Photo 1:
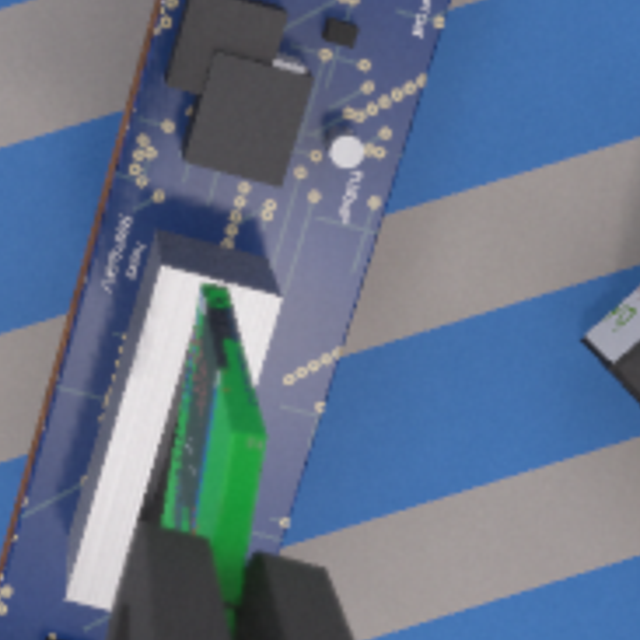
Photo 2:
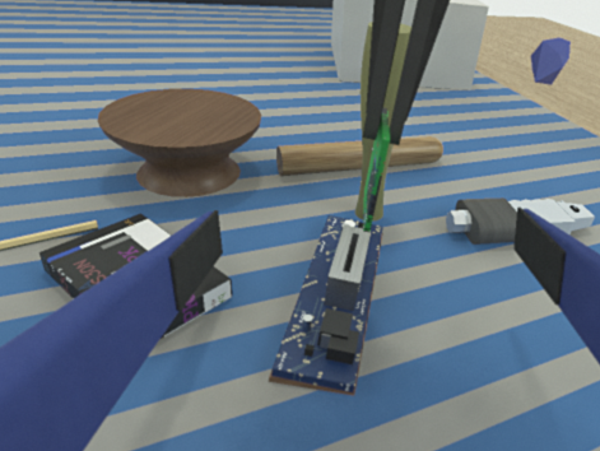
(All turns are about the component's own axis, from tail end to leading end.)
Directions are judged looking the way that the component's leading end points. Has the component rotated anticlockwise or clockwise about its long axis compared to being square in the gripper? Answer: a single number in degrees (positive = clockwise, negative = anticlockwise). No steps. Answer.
-7
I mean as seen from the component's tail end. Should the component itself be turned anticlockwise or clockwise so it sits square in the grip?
clockwise
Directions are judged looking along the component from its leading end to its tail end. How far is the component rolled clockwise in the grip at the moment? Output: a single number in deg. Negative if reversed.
7
